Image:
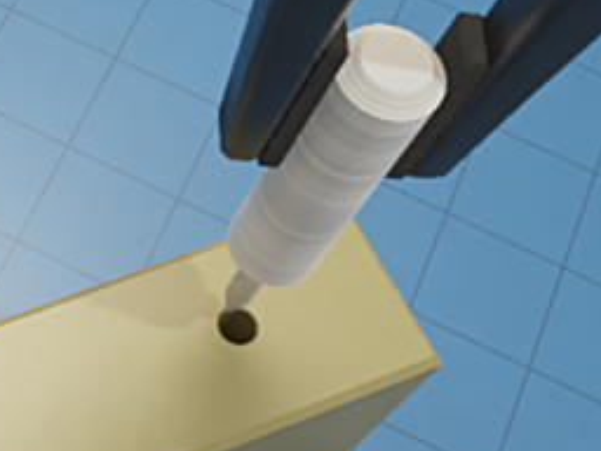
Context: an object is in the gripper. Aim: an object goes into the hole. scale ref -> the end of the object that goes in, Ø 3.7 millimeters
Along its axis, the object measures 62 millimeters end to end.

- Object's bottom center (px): [227, 311]
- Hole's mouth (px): [237, 325]
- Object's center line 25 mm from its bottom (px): [283, 228]
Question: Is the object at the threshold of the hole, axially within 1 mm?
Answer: Yes
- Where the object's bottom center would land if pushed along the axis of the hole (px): [227, 311]
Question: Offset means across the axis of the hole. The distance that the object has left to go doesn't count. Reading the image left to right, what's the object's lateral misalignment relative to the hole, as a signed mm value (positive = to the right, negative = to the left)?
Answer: -1 mm
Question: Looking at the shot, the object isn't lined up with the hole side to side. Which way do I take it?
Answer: Right
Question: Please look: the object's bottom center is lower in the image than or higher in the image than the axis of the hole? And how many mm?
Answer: Higher, 2 mm
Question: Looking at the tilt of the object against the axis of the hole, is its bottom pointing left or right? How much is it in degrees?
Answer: 0°
